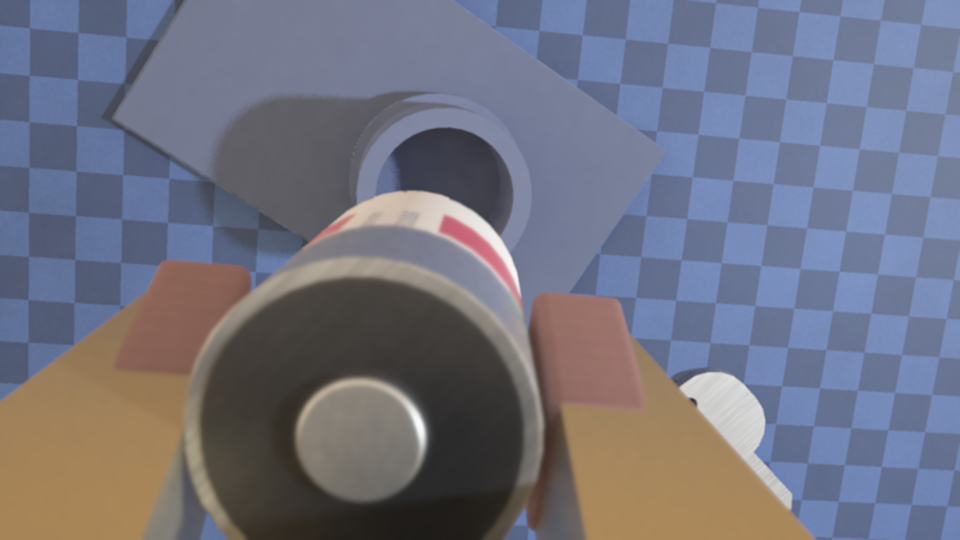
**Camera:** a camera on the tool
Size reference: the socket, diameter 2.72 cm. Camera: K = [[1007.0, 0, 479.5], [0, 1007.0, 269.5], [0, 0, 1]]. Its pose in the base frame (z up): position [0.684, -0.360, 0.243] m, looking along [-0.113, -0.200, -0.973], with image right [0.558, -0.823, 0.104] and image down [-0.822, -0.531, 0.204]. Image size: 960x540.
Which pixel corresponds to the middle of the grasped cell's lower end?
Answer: (411, 297)
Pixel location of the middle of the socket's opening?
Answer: (445, 196)
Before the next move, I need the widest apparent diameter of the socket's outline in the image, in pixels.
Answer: 138
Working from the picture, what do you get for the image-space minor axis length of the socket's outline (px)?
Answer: 136
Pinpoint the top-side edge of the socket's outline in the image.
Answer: (444, 127)
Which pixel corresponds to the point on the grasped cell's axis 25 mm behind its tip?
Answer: (393, 349)
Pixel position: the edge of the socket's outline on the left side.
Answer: (375, 197)
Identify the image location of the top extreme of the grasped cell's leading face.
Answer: (410, 190)
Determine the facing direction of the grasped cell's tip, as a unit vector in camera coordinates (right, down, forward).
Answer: [0.01, -0.17, 0.99]
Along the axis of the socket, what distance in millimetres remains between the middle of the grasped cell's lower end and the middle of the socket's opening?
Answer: Hard to tell from nearly end-on: about 65 to 86 mm. A side view would help.
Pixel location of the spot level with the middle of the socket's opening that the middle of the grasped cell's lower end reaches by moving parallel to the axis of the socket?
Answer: (396, 206)
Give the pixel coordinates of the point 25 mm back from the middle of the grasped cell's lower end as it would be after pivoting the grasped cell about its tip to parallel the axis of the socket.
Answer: (421, 357)
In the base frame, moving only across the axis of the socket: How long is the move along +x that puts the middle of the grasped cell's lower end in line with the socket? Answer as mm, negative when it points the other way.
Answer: +6.7
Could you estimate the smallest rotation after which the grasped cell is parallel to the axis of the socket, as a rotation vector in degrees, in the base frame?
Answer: [6, 2, 0]
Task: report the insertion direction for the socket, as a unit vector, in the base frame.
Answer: [0.00, 0.00, -1.00]
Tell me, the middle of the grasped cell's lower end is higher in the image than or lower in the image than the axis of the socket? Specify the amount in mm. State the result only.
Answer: 1.7 mm lower
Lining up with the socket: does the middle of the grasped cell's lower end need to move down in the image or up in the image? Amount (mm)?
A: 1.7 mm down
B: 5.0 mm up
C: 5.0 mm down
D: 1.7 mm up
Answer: D
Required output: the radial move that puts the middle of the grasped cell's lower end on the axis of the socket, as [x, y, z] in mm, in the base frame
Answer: [6.7, -6.9, 0.0]
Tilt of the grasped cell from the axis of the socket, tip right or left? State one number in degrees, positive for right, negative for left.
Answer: +6
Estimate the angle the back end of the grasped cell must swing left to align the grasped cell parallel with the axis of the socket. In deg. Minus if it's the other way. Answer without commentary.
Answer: -6
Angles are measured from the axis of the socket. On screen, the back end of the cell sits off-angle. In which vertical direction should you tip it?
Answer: Down
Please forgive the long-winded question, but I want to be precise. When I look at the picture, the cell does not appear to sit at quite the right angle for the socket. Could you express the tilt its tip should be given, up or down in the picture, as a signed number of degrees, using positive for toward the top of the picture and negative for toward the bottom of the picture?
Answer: +2°
